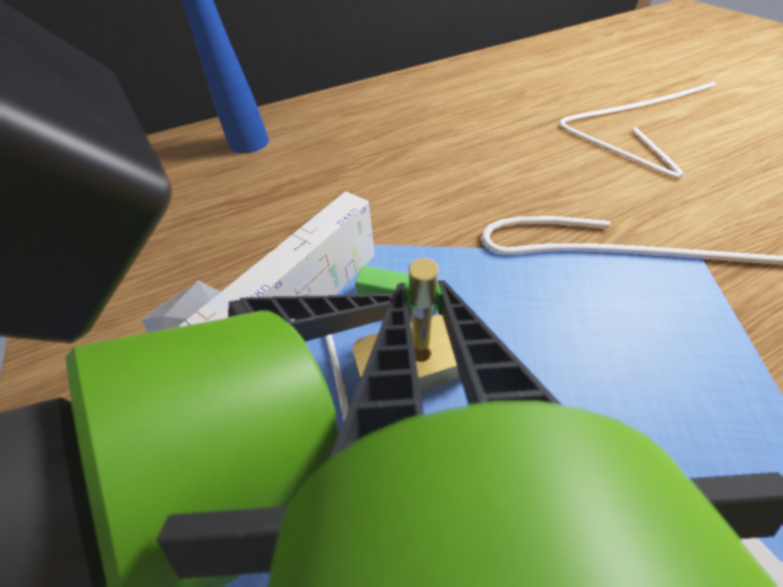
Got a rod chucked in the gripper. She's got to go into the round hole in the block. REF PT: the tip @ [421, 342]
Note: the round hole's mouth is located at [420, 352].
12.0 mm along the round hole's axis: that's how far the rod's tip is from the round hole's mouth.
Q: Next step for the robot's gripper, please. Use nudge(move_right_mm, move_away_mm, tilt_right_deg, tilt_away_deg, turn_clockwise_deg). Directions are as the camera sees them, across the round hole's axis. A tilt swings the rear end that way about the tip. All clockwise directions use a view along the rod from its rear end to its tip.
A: nudge(0.0, -0.1, 0, 0, 0)

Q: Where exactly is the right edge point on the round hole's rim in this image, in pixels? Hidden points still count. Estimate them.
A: [429, 353]

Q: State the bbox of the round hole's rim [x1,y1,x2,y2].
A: [411, 345, 429, 361]

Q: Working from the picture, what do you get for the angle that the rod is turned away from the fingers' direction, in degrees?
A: 66 degrees

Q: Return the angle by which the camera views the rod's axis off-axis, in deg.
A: 31 degrees

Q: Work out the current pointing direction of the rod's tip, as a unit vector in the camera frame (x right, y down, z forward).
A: [0.04, 0.62, 0.78]

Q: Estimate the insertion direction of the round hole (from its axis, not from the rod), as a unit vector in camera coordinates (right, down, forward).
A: [0.04, 0.62, 0.78]

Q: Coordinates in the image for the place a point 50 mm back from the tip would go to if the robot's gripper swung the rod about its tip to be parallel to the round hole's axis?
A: [423, 284]

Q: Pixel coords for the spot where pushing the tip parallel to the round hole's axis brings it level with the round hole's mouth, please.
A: [420, 352]
